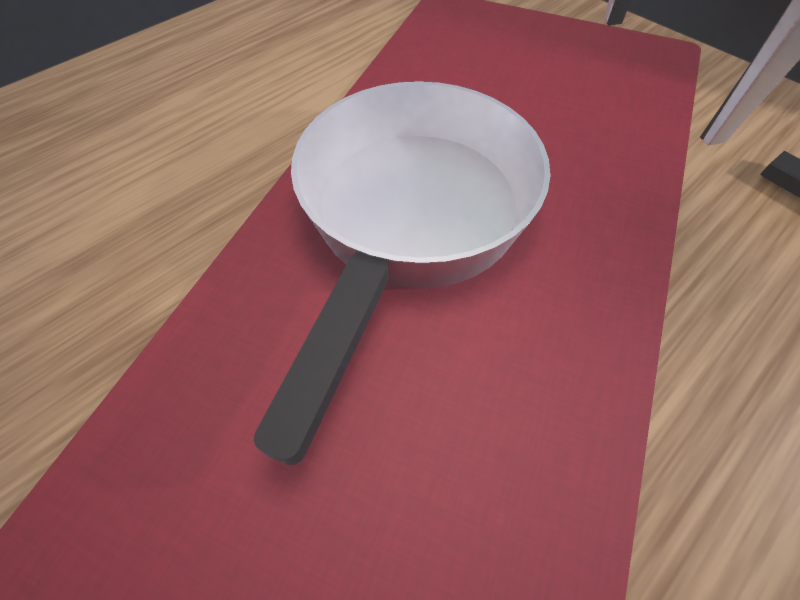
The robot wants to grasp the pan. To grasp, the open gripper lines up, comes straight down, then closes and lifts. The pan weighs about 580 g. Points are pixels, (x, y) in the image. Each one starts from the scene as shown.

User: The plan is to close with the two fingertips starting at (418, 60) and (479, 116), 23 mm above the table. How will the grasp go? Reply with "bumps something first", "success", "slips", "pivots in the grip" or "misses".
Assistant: bumps something first

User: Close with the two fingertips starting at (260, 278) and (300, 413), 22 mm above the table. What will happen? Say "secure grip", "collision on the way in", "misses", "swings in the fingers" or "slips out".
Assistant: collision on the way in
